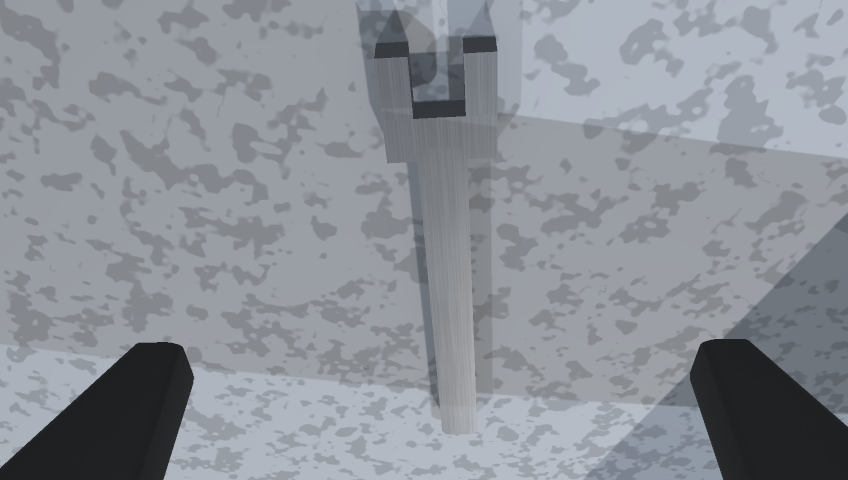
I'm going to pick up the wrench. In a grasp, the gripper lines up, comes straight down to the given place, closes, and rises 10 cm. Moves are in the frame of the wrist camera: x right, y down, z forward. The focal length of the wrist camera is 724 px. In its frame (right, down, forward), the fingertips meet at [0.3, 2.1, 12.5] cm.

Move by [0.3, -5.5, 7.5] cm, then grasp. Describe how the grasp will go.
It's held firmly, and lifts cleanly.
